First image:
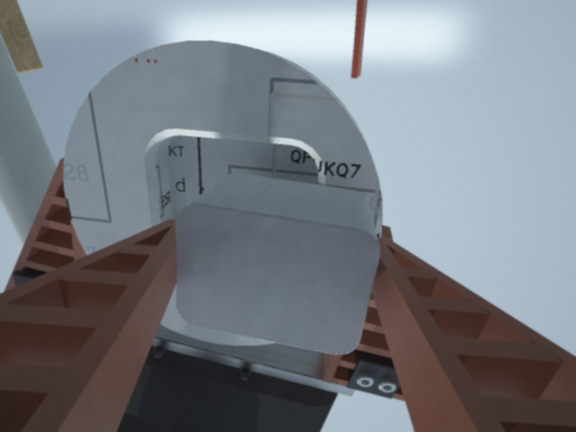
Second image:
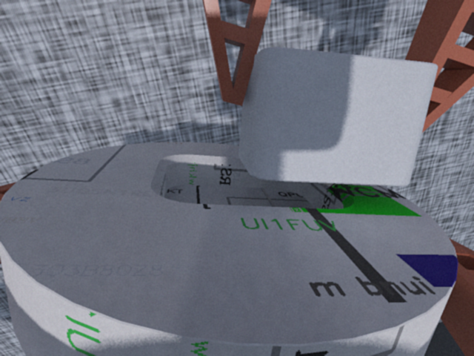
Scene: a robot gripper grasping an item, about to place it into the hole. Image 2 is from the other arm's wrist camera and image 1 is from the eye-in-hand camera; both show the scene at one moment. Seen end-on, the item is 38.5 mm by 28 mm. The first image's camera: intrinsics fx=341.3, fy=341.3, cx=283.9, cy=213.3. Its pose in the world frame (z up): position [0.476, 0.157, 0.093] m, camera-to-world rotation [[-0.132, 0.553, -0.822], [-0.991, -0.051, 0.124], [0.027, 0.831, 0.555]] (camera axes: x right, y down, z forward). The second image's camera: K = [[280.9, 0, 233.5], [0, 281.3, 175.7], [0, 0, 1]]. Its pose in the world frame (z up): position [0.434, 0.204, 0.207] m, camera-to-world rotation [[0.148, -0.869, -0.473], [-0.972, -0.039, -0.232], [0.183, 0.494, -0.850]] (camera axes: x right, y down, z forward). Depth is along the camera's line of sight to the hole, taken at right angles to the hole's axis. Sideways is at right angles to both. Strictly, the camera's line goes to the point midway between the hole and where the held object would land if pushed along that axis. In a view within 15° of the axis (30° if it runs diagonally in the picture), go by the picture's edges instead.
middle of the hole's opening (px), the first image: (232, 204)
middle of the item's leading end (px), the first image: (288, 232)
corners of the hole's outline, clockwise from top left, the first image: (148, 133), (321, 149), (308, 268), (160, 249)
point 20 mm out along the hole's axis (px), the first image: (208, 237)
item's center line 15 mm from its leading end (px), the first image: (279, 257)
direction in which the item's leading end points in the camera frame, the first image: [0.16, -0.33, 0.93]
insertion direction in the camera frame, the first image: [0.14, -0.39, 0.91]
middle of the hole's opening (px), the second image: (248, 176)
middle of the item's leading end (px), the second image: (314, 168)
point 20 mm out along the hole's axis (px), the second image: (258, 101)
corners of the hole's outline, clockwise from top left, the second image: (168, 154), (302, 163), (358, 206), (155, 198)
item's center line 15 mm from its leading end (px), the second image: (323, 110)
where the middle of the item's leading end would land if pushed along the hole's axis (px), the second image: (310, 184)
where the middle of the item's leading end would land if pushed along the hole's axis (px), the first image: (290, 224)
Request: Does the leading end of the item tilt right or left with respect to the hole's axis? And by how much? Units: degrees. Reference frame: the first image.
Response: right, 3°
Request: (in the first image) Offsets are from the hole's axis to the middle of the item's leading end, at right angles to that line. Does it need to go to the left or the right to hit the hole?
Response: left
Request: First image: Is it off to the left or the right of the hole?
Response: right
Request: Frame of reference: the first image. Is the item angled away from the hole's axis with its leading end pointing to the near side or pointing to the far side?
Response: far side
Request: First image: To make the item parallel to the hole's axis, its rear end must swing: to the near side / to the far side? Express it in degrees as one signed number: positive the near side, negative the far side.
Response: -3
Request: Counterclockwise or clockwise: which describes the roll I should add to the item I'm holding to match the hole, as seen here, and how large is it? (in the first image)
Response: Counterclockwise, 2°.
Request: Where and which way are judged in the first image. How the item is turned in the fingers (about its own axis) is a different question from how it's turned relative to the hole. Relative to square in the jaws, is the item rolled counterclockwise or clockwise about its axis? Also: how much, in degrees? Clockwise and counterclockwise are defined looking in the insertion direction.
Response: 0°
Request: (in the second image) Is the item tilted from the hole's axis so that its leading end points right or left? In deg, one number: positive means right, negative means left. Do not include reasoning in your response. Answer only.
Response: 3
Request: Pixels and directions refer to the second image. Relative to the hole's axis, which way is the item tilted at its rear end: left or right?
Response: left
